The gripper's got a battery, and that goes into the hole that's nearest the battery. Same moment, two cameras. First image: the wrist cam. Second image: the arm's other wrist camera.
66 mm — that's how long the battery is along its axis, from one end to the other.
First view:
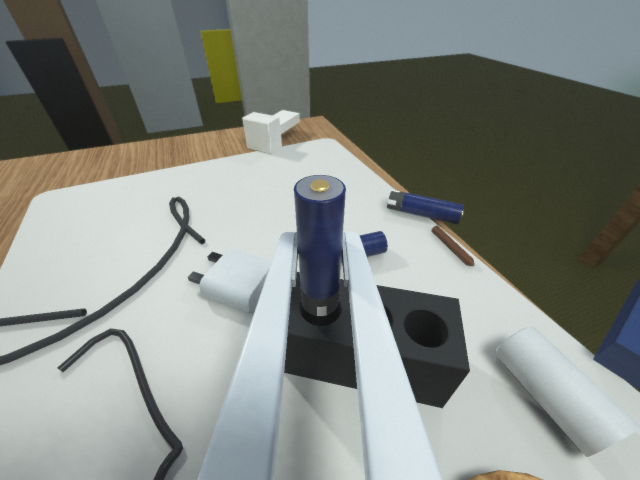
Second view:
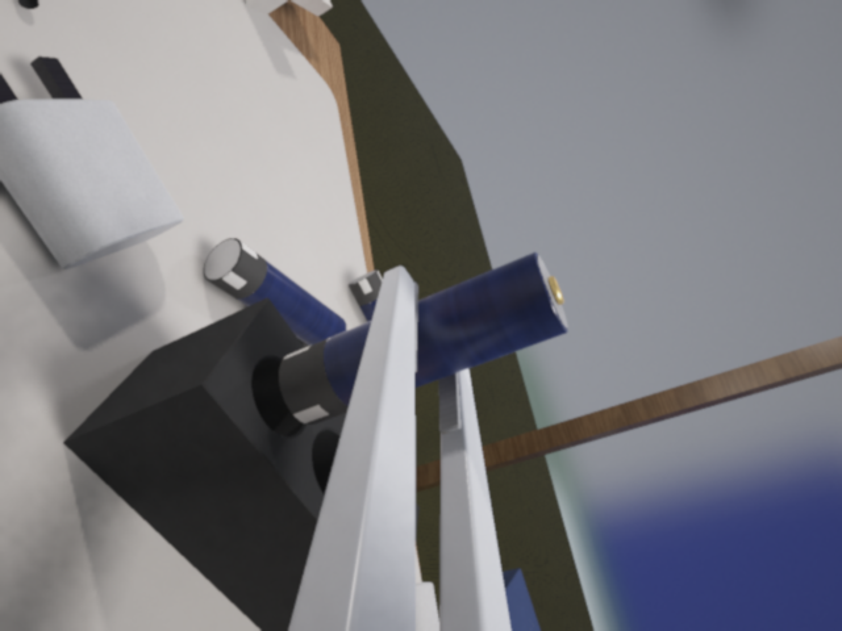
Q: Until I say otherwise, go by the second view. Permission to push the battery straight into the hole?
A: Yes. It's lined up and straight, so push it straight in.
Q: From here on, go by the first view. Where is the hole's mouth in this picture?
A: [320, 307]
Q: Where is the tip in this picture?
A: [320, 300]
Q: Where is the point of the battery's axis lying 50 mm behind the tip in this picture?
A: [319, 220]
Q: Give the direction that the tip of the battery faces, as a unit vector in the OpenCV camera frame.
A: [0.00, 0.75, 0.67]
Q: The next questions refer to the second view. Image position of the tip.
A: [302, 389]
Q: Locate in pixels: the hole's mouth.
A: [281, 396]
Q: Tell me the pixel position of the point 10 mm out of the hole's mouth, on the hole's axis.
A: [314, 383]
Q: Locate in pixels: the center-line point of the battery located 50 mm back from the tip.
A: [487, 317]
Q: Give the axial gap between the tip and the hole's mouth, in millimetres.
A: 6.7 mm
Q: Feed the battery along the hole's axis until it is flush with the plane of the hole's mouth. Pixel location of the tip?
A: [280, 397]
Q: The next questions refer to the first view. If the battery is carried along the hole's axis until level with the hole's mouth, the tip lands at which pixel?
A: [320, 308]
